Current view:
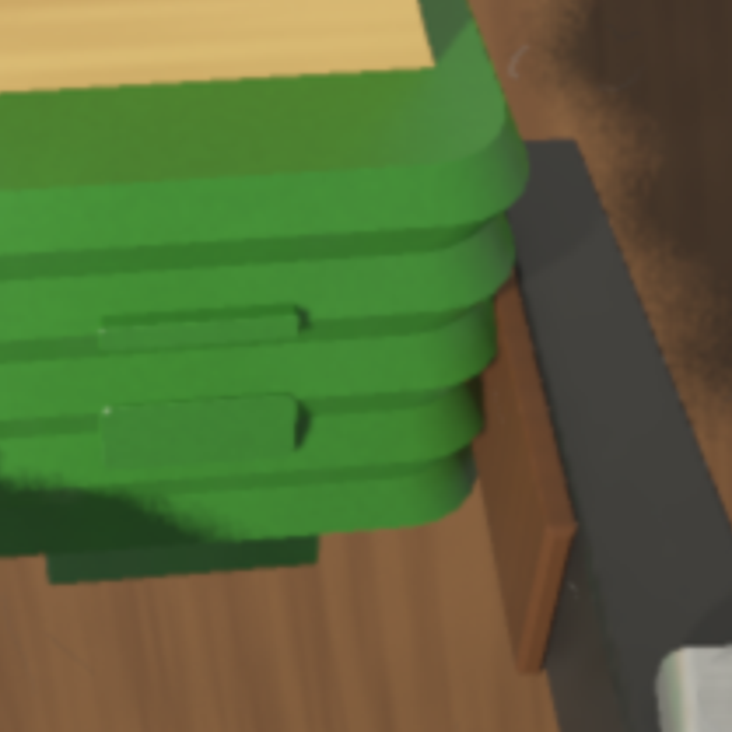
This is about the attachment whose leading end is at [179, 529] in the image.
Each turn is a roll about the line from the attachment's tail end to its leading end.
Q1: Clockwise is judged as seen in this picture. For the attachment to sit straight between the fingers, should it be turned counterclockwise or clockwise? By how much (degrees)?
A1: 4 deg clockwise
